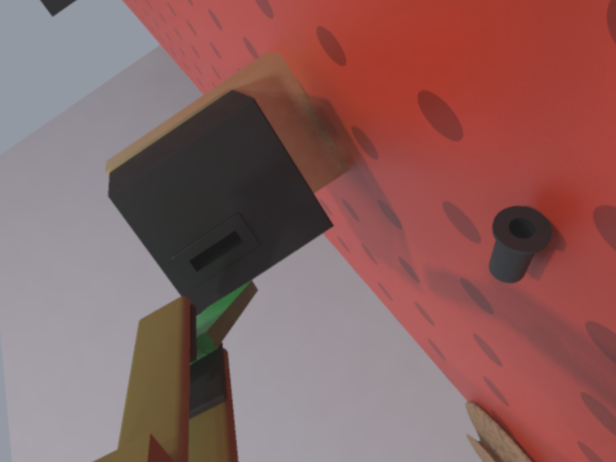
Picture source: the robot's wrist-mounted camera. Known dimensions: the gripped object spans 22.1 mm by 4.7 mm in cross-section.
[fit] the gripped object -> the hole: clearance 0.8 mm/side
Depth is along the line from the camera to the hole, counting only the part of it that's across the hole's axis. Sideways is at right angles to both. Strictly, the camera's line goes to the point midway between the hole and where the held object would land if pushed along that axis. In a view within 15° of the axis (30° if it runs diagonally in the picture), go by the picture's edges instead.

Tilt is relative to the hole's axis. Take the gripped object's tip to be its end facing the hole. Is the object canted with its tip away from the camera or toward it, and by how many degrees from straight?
Tip away from the camera, 25°
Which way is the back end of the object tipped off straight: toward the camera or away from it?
The back end is tipped toward the camera.
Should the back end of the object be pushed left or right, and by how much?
Right, 12°
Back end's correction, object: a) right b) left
a
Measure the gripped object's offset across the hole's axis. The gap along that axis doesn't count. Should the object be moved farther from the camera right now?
No
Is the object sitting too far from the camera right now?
Yes
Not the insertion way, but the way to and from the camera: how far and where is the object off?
16.7 mm too far from the camera
